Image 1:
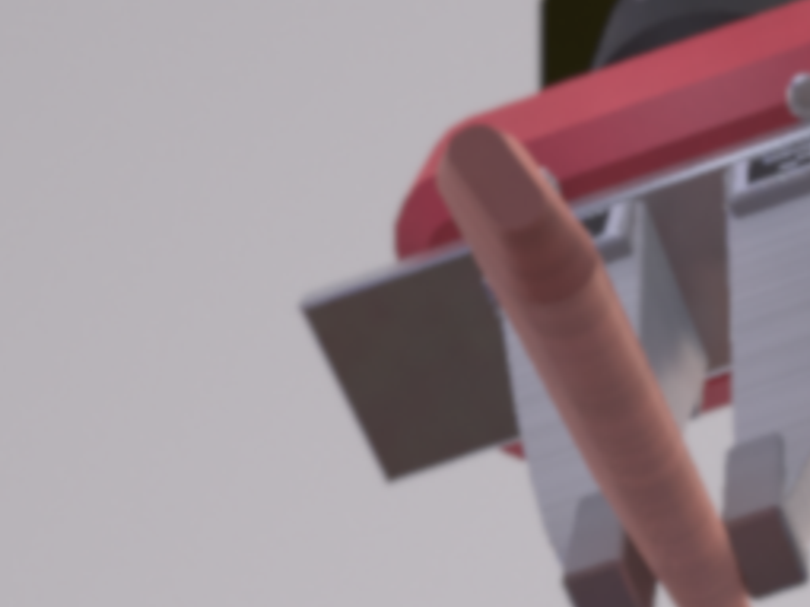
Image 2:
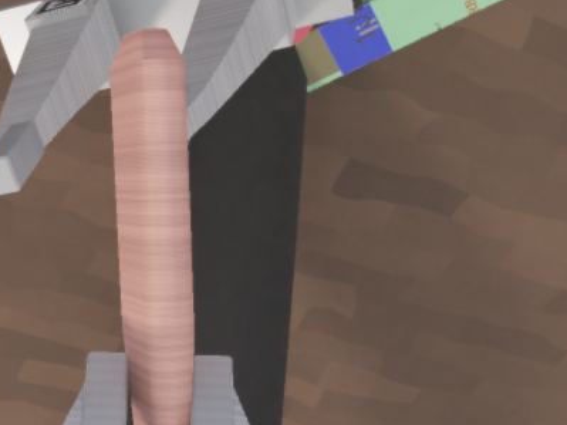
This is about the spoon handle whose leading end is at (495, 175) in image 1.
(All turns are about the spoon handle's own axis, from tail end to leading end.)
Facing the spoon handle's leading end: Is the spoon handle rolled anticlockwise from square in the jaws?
yes

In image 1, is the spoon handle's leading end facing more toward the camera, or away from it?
toward
